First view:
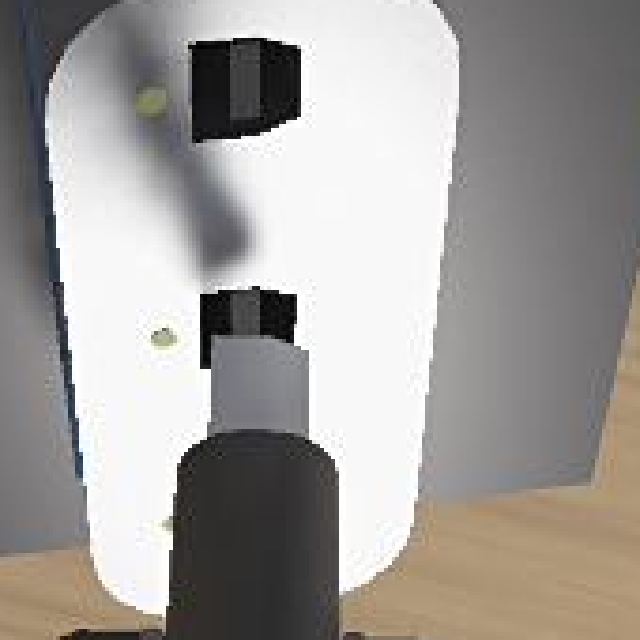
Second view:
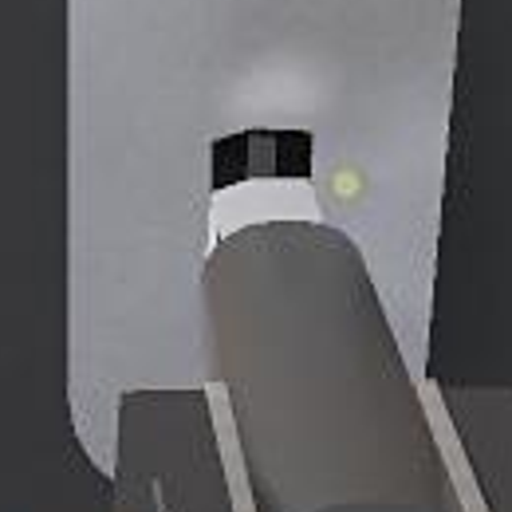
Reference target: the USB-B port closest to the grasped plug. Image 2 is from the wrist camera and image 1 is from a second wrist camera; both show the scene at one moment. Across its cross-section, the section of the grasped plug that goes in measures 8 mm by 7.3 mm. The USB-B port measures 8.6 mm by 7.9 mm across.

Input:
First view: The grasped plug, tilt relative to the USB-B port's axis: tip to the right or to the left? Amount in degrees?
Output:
Right, 10°
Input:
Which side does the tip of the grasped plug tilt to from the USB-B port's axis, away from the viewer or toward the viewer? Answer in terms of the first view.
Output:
Away
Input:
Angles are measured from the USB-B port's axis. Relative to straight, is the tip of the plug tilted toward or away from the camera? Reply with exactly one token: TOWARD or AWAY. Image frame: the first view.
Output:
AWAY
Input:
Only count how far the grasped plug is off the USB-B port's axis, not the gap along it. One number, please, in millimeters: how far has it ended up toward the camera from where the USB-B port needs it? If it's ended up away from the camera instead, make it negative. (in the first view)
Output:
+1 mm
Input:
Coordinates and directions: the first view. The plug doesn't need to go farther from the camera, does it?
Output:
Yes, it does.
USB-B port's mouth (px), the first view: [247, 326]
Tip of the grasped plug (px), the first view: [260, 372]
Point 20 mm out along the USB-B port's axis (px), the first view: [291, 520]
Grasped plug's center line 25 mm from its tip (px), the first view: [253, 636]
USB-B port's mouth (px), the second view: [260, 177]
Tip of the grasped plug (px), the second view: [256, 224]
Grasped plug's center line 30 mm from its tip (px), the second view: [323, 452]
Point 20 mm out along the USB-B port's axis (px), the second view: [248, 303]
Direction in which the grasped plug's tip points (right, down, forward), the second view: [-0.02, -0.44, 0.90]
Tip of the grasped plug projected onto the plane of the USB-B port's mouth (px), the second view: [259, 189]
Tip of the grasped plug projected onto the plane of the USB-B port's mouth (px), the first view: [247, 317]
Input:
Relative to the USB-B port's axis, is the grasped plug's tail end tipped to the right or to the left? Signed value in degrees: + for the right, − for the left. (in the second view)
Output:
10
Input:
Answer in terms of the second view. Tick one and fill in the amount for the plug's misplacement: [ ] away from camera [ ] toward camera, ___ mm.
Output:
Away from camera, 1 mm
